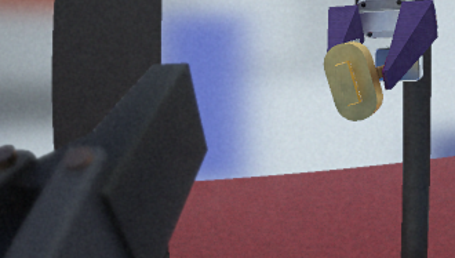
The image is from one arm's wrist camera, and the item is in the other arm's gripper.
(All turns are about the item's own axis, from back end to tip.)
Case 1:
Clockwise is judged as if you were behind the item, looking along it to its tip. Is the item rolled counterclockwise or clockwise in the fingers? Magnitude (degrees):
clockwise, 14°
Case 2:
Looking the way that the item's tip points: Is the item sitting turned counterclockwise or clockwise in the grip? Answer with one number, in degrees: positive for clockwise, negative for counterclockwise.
14
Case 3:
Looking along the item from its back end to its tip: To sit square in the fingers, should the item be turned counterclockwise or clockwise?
counterclockwise
